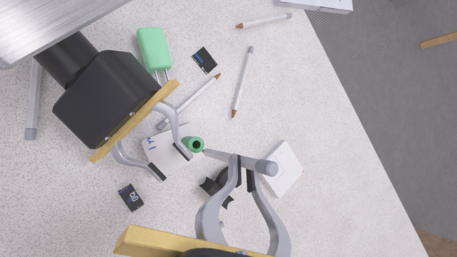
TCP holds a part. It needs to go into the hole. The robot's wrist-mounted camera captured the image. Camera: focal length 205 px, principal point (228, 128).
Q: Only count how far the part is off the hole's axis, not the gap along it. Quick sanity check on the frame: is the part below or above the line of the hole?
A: Below
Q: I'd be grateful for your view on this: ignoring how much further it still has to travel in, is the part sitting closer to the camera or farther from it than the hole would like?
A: farther
